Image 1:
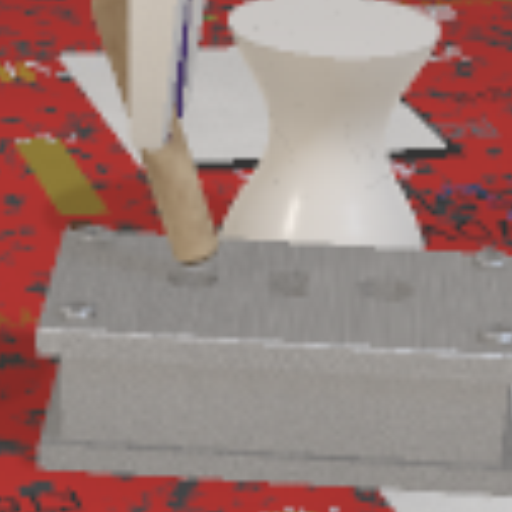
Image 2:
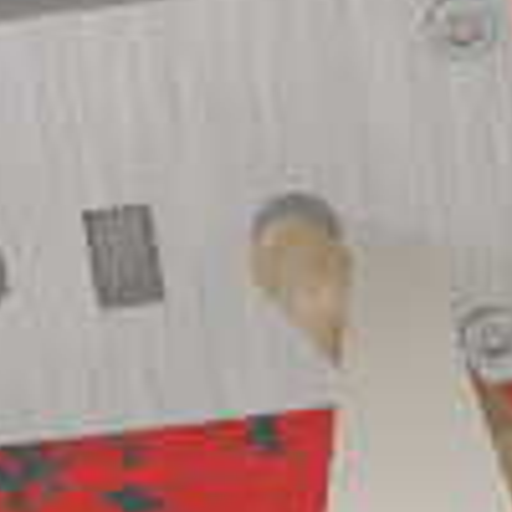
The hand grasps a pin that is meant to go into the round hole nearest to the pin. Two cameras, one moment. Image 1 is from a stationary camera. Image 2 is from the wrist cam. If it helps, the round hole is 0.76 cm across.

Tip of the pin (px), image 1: (199, 258)
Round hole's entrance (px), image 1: (191, 278)
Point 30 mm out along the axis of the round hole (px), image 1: (196, 82)
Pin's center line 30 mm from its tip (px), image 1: (136, 66)
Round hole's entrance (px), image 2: (295, 235)
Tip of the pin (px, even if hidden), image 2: (284, 250)
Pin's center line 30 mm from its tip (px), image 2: (442, 407)
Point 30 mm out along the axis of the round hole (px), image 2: (315, 401)
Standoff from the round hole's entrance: 3.3 mm
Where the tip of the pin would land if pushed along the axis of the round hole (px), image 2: (282, 234)
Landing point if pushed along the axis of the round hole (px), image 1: (198, 279)
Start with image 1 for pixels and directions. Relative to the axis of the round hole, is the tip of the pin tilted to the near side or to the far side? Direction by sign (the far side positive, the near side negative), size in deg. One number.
-4
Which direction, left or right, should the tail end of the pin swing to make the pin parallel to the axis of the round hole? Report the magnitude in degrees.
Right, 20°
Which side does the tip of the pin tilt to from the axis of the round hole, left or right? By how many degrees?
Right, 20°
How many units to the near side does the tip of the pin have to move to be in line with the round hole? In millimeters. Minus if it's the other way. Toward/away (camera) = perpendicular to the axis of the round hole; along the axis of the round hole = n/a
-0.3
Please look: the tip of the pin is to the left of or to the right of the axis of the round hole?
Right
